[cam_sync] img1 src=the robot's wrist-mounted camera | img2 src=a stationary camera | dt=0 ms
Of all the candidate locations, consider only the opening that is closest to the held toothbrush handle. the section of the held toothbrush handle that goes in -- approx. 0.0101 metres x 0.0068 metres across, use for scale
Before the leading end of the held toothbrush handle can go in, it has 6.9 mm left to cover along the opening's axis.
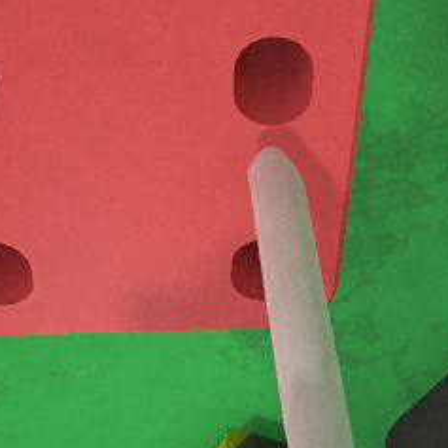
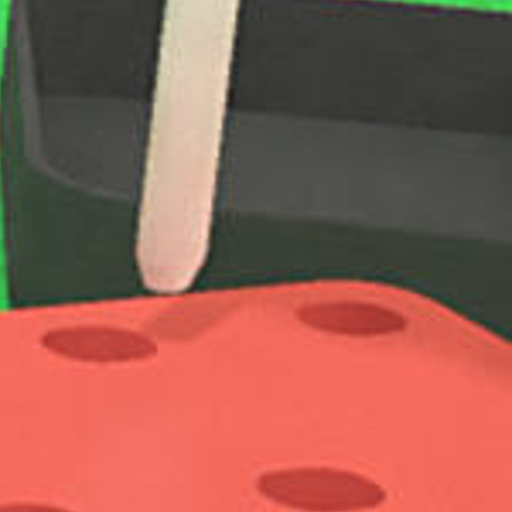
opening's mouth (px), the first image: (273, 82)
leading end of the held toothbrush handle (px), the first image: (273, 162)
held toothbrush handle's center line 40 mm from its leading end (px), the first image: (308, 372)
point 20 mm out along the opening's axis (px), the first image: (285, 173)
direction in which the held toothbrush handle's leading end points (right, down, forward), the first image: [-0.15, -0.81, 0.57]
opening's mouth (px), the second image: (99, 344)
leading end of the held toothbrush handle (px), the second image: (166, 285)
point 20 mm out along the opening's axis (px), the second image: (118, 188)
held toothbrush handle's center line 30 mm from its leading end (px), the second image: (196, 47)
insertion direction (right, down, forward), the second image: [-0.08, 0.95, 0.29]
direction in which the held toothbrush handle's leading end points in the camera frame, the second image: [-0.08, 0.96, 0.25]
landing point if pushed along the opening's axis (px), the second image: (159, 338)
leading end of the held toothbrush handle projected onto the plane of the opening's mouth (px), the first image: (270, 132)
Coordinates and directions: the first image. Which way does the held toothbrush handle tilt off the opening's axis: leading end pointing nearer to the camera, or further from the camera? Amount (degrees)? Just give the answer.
nearer, 1 deg
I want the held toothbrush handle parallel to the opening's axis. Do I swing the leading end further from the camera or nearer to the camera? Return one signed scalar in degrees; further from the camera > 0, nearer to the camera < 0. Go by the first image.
1
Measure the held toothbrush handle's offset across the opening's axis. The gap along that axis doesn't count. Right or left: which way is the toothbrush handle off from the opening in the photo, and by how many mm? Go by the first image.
Left, 1.4 mm
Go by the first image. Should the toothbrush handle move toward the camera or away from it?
toward
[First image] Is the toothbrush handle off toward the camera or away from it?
away
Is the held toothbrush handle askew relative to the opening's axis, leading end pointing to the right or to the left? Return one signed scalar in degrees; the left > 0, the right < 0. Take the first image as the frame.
2
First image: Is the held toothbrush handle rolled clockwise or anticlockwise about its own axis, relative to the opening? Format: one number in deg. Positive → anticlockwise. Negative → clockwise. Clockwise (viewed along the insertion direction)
28
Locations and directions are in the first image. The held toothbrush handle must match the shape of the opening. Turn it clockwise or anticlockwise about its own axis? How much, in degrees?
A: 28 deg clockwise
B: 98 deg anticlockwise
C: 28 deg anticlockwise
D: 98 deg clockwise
A
